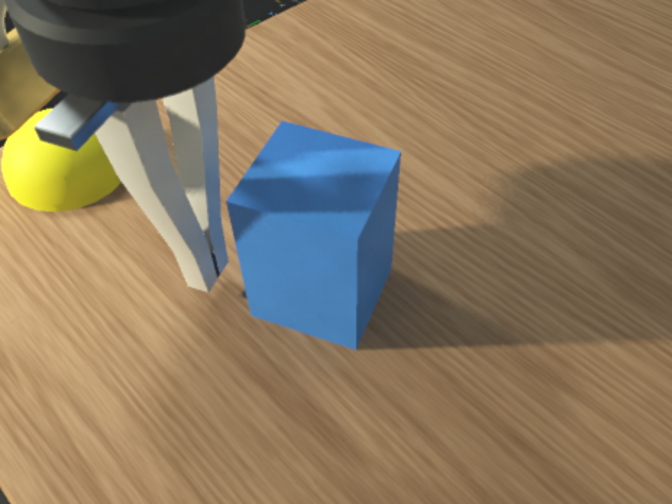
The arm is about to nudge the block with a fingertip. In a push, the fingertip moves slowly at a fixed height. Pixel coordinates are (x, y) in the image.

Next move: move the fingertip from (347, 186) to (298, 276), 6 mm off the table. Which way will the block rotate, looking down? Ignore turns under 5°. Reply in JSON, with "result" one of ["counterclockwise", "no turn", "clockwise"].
{"result": "counterclockwise"}
